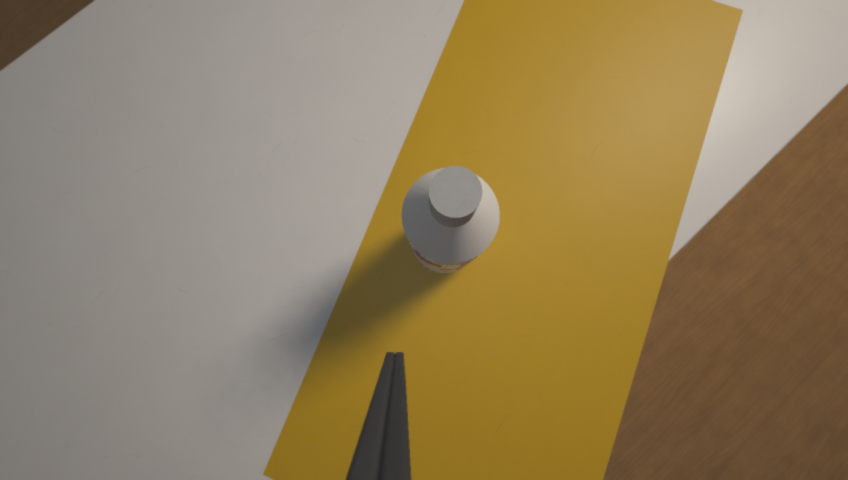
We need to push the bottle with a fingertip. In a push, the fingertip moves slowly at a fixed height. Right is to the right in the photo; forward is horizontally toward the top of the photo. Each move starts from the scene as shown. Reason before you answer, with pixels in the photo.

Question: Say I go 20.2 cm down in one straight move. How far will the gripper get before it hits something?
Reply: Path of the gripper's tip: [396, 368] to [420, 319]
Height above the table: 24.3 cm to 4.1 cm
Nothing is in the way.
Answer: All the way

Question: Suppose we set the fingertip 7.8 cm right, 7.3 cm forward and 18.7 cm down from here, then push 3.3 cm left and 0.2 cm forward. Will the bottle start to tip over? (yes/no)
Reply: Center of mass: [447, 228]
Path: [508, 234] to [470, 232]
The push is 5.6 cm up, and the edge of the base is 3.3 cm past the center of mass.
Tipping takes table friction over about 0.6, and most tables have less.
Answer: no

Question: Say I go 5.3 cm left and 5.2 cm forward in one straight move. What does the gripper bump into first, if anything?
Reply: Path of the gripper's tip: [396, 368] to [244, 208]
Height above the table: 24.3 cm to 24.3 cm
Nothing is in the way.
Answer: Nothing
